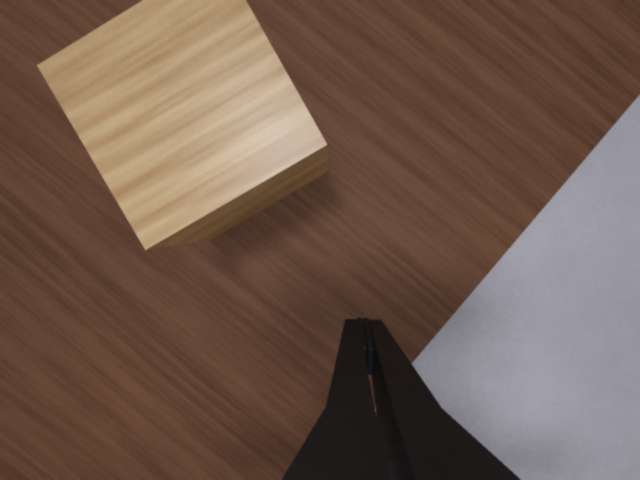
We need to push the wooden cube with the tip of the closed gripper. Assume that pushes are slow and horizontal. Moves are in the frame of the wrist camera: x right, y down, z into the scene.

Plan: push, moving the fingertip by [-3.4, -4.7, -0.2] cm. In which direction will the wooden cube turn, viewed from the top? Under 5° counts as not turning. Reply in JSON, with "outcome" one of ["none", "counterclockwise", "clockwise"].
{"outcome": "none"}
